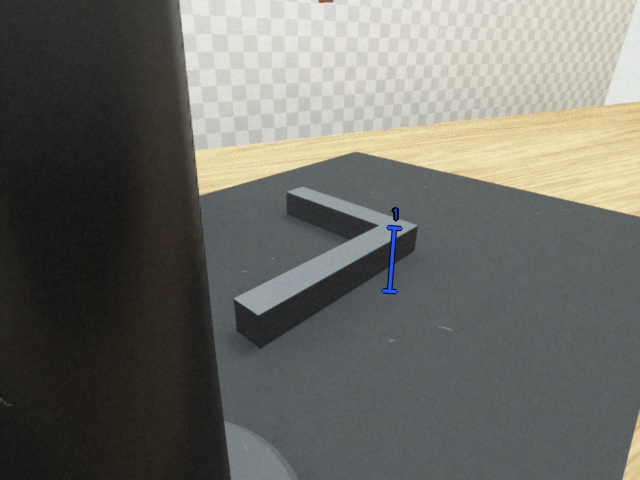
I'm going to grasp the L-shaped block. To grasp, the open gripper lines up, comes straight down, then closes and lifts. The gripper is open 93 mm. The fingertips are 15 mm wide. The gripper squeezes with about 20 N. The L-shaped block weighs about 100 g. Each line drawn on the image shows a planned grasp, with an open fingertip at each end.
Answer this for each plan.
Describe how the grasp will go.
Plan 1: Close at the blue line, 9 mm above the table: It slips out as the fingers close.
